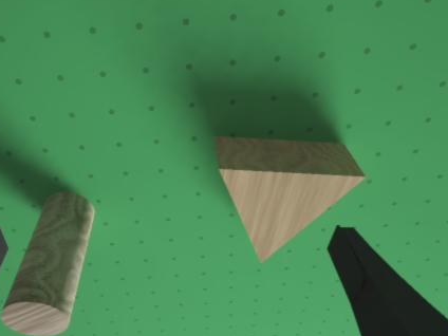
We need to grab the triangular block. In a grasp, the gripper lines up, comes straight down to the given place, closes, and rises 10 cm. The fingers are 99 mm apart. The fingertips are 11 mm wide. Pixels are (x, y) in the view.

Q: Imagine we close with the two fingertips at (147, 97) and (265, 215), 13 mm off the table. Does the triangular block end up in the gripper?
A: No
